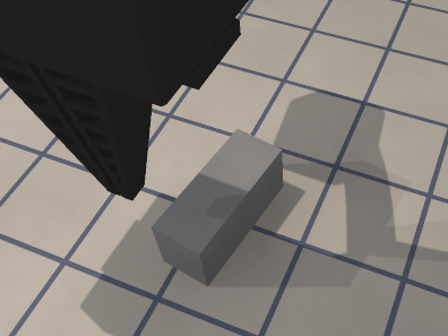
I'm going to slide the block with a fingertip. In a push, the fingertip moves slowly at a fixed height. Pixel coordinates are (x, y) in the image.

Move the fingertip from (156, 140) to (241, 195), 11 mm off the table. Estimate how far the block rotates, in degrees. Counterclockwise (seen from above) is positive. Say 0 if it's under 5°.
-35
